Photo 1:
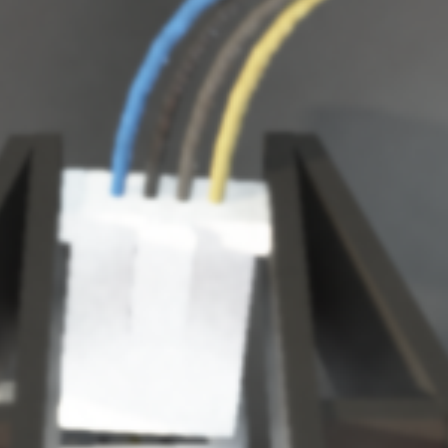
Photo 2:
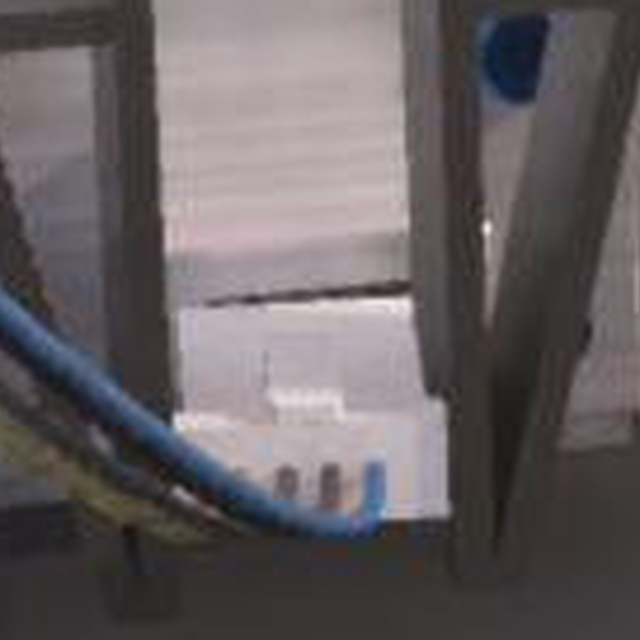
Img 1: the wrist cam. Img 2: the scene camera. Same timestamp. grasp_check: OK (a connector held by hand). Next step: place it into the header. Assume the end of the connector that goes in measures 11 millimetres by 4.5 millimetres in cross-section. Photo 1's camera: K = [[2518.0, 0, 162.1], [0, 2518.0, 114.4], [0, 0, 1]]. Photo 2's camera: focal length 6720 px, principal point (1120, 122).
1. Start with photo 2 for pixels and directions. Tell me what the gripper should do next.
Swing the connector's tail end 5.5° right, pivoting on its leading end. Shift the connector 2 mm right. Then slide it straight in.

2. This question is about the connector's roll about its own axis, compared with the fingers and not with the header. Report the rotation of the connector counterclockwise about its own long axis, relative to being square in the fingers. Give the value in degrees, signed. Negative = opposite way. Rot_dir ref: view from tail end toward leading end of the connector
+0.1
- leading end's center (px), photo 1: (144, 413)
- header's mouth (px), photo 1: (118, 422)
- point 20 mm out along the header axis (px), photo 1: (113, 155)
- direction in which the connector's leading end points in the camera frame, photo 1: [-0.08, 0.87, 0.49]
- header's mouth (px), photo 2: (328, 335)
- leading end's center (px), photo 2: (295, 344)
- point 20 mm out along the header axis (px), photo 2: (387, 481)
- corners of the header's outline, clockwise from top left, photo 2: (206, 299), (444, 276), (449, 371), (212, 394)
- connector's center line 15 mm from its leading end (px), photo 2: (308, 464)
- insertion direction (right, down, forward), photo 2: [-0.24, -0.30, 0.92]
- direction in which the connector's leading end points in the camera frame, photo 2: [-0.15, -0.34, 0.93]
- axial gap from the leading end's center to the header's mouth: 1 mm
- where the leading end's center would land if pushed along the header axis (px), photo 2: (293, 340)
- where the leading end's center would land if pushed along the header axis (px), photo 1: (145, 421)
